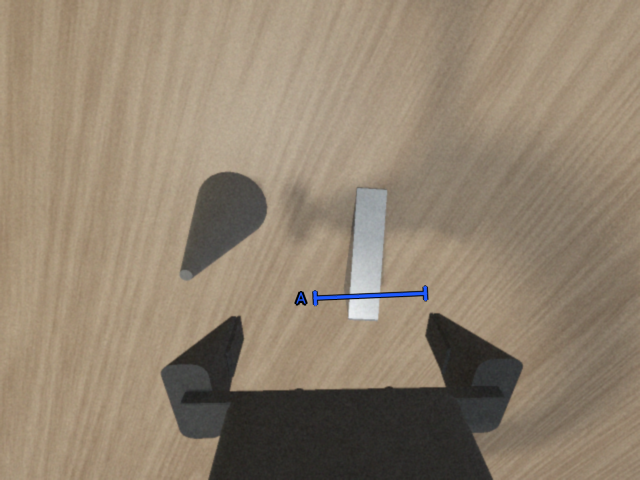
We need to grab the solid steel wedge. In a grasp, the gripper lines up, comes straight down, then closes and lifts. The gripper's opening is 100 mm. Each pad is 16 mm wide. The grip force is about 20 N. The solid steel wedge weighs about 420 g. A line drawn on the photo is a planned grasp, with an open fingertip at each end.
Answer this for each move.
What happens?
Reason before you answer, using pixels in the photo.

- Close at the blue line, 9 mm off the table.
Open fingertips: (315, 298) and (425, 293)
Way in: clear.
The fingers overlap it by 35 mm from their tips.
Width at the pads: 23 mm
Once gripped, the pads press on it head-on.
Weight: about 420 g
Center of mass: (363, 265), 33 mm horizontally from the middle of where it's gripped
The pads can hold that.
Answer: It's held firmly, and lifts cleanly.
